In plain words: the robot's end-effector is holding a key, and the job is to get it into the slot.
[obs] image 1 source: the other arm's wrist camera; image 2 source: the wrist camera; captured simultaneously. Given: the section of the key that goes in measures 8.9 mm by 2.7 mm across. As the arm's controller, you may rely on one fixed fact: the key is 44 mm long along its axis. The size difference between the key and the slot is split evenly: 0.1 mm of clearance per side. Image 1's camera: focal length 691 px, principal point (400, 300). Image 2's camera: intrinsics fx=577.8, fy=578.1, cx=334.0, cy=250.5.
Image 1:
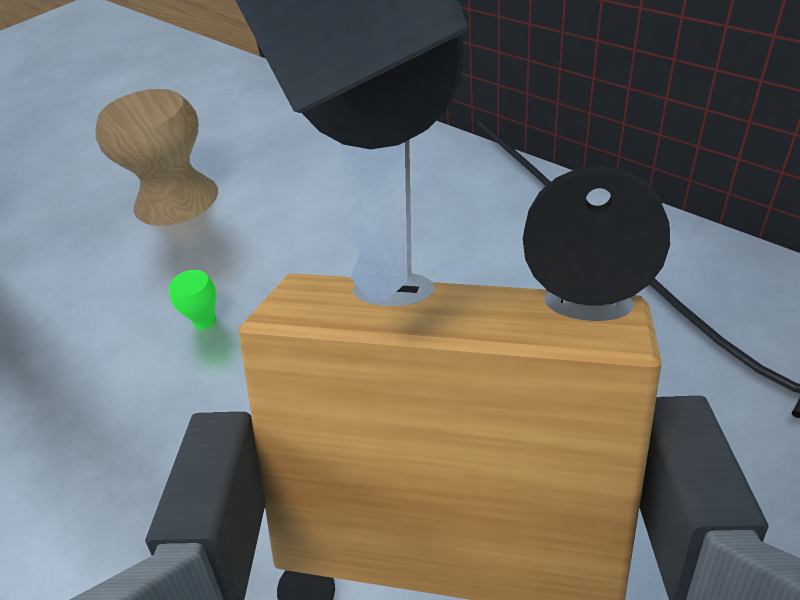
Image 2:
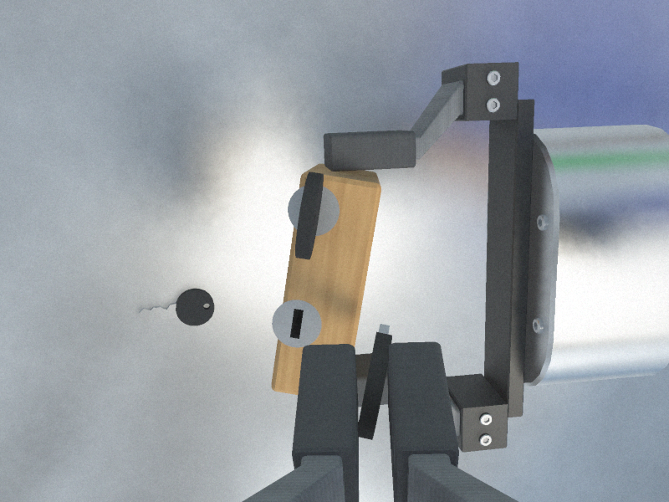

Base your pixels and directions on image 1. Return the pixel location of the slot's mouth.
(393, 288)

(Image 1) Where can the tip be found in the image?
(379, 296)

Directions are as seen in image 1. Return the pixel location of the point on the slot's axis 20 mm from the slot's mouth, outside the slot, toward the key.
(389, 181)

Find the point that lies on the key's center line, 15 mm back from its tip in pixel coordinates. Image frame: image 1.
(376, 192)

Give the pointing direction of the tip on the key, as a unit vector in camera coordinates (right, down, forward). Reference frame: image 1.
[0.02, 0.93, 0.35]

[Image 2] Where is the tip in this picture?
(382, 336)

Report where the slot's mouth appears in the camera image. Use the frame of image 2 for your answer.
(296, 323)

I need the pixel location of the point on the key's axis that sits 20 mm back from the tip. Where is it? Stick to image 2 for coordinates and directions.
(377, 363)

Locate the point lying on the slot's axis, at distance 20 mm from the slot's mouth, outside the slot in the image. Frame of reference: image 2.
(288, 347)

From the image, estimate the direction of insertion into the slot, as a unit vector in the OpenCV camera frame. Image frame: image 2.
[0.05, -0.19, 0.98]

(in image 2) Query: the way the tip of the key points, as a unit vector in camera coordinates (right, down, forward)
[0.14, -0.19, 0.97]

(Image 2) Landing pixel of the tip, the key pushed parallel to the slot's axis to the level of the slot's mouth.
(381, 324)

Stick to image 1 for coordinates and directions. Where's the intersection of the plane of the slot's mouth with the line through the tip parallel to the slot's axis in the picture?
(382, 358)

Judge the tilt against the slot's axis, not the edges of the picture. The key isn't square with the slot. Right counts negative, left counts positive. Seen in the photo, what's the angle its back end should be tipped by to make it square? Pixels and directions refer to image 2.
-5°

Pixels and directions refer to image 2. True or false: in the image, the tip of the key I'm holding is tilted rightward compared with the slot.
True

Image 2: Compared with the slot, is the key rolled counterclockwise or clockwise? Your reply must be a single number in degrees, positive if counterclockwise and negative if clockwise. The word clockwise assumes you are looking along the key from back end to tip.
-1

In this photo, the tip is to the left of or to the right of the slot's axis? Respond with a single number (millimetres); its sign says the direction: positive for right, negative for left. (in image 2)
+25

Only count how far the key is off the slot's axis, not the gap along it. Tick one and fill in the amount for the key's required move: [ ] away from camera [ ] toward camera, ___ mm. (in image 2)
Away from camera, 3 mm

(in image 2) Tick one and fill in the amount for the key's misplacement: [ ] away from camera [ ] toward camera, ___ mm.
Toward camera, 3 mm

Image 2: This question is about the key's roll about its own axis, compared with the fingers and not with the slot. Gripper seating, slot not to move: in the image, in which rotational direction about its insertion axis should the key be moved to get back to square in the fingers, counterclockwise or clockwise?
Counterclockwise

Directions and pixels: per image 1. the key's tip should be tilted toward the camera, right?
no

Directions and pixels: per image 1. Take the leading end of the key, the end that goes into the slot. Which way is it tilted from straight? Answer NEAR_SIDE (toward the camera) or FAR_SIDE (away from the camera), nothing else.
NEAR_SIDE
